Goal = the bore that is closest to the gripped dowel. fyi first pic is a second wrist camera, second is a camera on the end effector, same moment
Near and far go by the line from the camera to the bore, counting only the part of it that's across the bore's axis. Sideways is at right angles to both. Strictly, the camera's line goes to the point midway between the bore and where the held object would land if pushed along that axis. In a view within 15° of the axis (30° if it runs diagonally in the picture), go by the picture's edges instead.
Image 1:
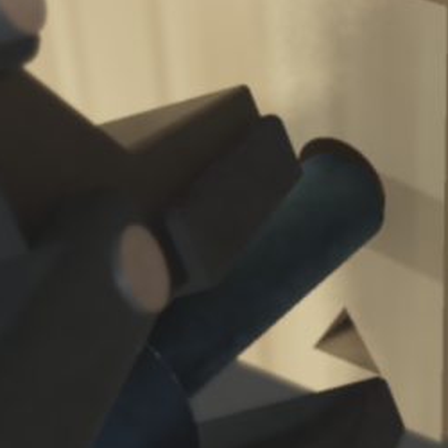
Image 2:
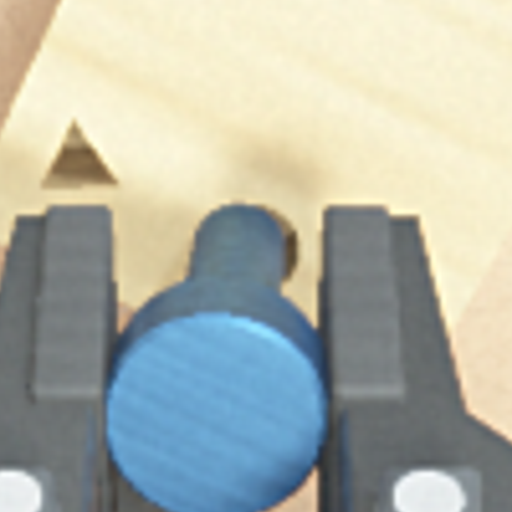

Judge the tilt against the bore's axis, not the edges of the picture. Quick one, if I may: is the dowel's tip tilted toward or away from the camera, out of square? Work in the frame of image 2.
Toward

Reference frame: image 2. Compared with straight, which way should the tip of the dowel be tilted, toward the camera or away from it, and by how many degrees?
Away from the camera, 2°

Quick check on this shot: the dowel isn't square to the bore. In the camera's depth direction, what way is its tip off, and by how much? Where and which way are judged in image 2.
Toward the camera, 2°

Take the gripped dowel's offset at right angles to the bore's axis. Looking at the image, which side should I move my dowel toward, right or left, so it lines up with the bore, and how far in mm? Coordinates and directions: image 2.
Right, 1.2 mm

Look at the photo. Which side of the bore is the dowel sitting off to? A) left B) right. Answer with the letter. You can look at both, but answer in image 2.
A

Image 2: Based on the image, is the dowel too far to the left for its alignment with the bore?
Yes
